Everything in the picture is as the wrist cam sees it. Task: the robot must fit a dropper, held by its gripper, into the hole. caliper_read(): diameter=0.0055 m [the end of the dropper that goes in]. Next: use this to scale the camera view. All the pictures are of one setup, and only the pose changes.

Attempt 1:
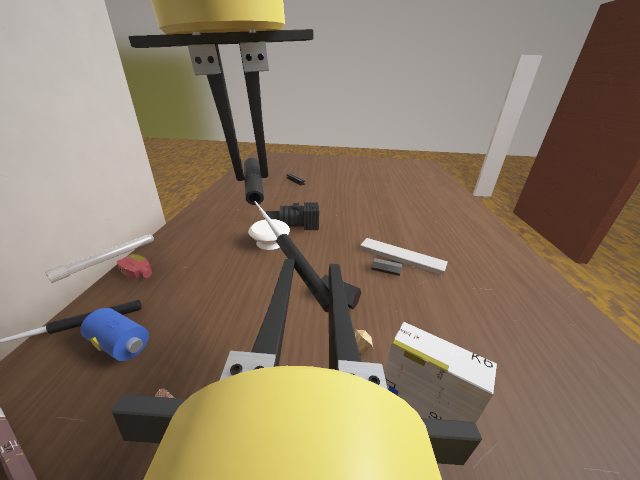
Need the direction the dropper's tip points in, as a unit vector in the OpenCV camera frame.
[-0.52, -0.61, 0.60]
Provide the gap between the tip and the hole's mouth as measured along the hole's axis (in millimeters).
1.5 mm

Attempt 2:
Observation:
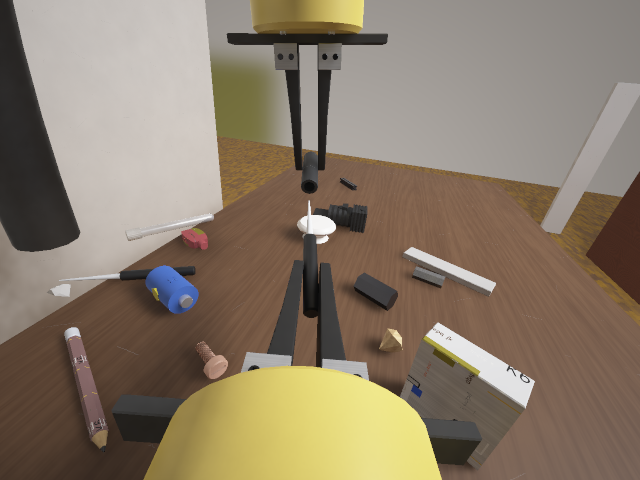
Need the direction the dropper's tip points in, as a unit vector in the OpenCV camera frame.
[-0.04, -0.65, 0.76]
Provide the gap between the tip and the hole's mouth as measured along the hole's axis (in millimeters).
10.0 mm

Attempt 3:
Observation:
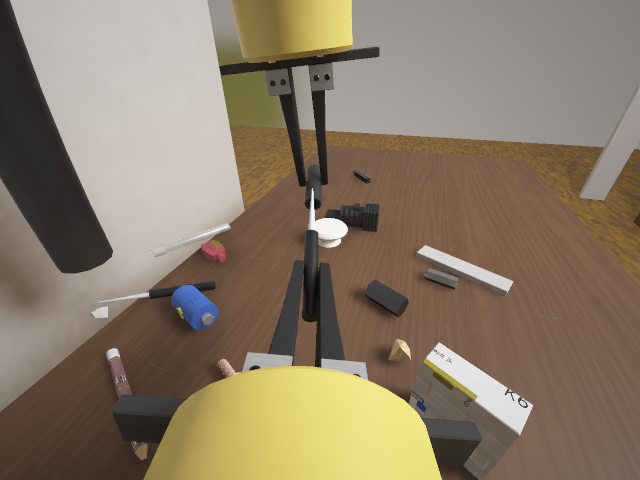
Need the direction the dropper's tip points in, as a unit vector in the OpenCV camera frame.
[-0.01, -0.76, 0.65]
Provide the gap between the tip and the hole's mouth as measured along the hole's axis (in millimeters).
3.0 mm
